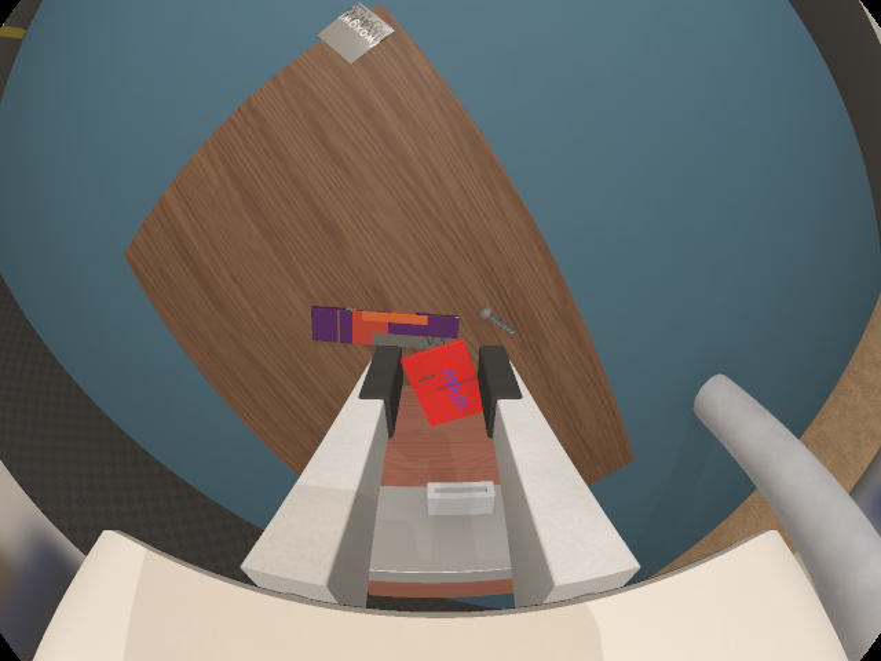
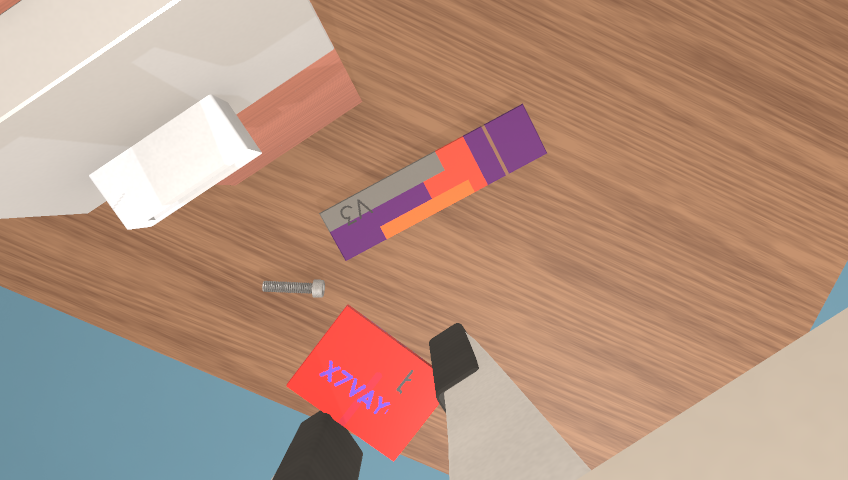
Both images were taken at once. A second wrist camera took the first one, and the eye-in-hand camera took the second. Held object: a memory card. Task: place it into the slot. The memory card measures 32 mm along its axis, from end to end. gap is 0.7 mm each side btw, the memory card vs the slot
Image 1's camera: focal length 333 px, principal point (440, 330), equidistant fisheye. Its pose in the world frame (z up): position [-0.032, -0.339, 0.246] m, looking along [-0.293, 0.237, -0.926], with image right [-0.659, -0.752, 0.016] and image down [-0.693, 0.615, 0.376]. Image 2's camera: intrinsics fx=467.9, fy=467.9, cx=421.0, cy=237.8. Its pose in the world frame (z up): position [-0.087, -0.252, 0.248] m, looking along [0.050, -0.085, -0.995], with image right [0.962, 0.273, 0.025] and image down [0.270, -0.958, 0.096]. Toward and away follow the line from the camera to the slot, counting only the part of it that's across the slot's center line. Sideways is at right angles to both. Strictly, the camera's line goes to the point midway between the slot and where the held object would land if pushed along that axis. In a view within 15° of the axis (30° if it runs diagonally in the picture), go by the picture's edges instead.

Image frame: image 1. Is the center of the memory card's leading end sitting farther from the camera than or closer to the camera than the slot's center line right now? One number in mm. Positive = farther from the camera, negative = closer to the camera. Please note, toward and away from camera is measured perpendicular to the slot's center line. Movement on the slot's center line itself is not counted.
0

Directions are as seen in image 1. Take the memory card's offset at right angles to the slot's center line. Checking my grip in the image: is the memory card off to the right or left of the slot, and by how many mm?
Left, 2 mm

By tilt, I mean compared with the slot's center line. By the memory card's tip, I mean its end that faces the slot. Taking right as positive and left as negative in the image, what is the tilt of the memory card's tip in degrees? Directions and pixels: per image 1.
20°

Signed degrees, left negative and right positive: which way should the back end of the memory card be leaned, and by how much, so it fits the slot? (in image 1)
+20°

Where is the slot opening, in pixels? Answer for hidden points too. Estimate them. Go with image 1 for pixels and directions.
(460, 490)

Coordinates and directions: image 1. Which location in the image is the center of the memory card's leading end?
(459, 417)

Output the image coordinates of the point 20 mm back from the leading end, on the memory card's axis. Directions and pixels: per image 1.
(442, 376)

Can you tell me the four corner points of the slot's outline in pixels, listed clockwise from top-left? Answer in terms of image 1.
(434, 487), (486, 486), (487, 491), (434, 493)

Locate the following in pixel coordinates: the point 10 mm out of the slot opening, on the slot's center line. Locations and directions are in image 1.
(461, 476)

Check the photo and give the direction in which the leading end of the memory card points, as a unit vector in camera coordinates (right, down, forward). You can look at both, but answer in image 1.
[0.34, 0.87, 0.35]

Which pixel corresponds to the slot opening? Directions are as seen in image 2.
(197, 189)

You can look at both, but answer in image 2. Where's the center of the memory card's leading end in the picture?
(316, 344)

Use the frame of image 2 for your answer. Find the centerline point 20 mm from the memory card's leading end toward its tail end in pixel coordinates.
(384, 393)

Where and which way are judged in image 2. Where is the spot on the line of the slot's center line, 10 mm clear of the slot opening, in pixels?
(222, 226)

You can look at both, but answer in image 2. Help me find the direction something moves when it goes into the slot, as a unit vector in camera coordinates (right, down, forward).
[-0.54, -0.83, -0.09]

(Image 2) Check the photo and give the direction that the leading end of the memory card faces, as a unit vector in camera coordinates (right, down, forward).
[-0.79, -0.60, -0.09]

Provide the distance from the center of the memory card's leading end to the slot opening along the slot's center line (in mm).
45

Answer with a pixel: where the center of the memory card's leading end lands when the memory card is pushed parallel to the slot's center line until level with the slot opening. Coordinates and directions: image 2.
(205, 184)

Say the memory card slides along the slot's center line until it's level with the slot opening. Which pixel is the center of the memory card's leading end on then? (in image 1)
(456, 489)
